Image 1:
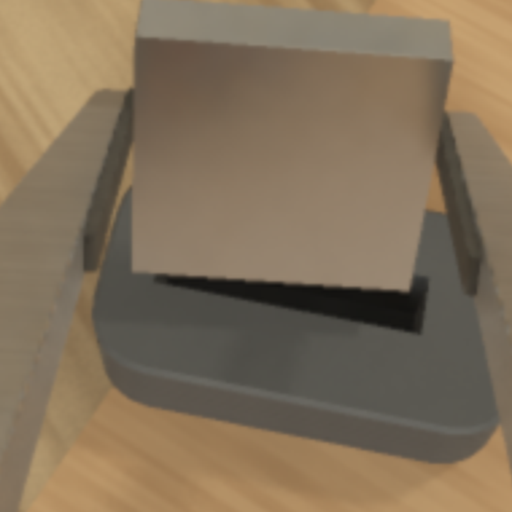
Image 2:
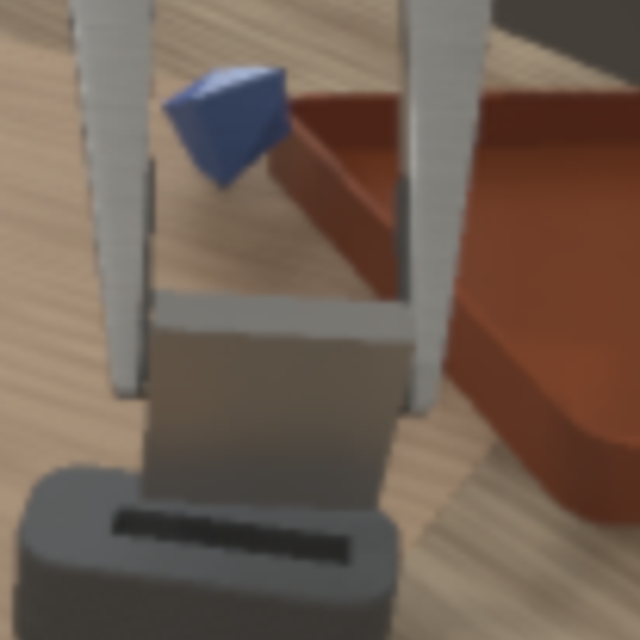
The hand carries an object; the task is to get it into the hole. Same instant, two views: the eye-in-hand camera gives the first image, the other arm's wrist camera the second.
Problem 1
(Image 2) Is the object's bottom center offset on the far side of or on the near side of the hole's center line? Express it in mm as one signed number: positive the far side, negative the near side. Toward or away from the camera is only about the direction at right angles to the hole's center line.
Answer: 1
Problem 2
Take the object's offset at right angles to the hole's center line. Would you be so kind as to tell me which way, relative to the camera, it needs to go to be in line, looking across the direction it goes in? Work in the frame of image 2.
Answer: Toward the camera
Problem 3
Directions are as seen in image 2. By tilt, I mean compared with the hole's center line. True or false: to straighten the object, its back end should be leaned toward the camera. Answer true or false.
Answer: false
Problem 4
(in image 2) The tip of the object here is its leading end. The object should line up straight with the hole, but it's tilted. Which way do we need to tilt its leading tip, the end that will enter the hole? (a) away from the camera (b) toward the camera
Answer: b
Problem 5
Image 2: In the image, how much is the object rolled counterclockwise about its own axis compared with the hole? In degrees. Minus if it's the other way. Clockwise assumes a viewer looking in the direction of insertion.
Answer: 8
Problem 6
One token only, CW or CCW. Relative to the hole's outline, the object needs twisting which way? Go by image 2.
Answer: CW
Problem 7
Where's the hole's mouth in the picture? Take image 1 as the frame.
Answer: x=292, y=279
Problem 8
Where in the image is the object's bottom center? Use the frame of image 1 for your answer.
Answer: x=271, y=261
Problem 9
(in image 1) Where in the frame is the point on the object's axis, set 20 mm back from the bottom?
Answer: x=284, y=137
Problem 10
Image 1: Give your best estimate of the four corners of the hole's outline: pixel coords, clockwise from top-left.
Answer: x=167, y=226, x=429, y=277, x=421, y=335, x=153, y=282
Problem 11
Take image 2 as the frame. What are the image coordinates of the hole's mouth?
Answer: x=232, y=535
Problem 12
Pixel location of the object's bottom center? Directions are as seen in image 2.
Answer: x=257, y=488
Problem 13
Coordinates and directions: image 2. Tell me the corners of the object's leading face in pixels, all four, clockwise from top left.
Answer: x=140, y=463, x=373, y=475, x=376, y=513, x=138, y=501
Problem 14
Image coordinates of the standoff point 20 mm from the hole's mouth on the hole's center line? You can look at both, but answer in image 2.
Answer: x=246, y=409
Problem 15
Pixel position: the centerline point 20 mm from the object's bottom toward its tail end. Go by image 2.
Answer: x=272, y=395
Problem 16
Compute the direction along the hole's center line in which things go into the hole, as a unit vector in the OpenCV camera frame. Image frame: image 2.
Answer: [-0.03, 0.82, 0.58]
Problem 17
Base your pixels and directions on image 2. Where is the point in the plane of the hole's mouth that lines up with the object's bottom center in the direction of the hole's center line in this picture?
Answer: x=252, y=534
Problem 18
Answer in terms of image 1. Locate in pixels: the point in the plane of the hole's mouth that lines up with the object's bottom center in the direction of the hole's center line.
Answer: x=269, y=282
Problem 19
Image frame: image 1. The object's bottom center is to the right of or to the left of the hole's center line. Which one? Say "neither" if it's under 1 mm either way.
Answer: left
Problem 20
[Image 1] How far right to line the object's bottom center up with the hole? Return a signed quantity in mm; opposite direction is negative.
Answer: 3
